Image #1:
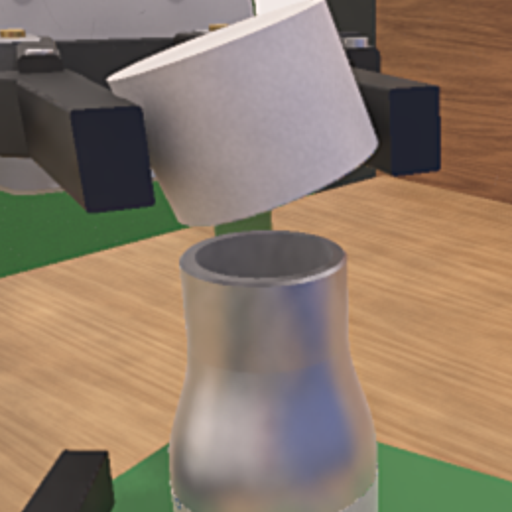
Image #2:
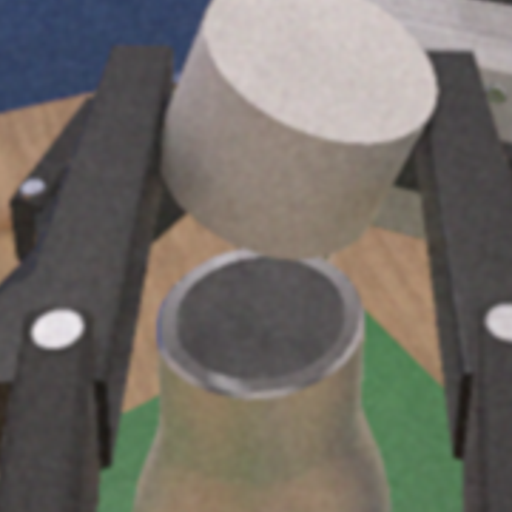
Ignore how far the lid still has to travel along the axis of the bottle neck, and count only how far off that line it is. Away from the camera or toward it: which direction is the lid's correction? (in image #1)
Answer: Away from the camera.
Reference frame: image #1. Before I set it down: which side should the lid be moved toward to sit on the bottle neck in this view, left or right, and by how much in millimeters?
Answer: Left, 2.8 millimeters
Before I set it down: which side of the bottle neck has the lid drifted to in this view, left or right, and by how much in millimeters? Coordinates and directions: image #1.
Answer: Right, 2.8 millimeters
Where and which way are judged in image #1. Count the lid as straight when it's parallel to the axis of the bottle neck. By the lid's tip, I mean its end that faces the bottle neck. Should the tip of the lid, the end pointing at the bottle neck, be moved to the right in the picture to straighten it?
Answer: No
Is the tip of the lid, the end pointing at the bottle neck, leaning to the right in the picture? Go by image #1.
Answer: Yes
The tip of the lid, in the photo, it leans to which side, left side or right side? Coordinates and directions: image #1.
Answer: right
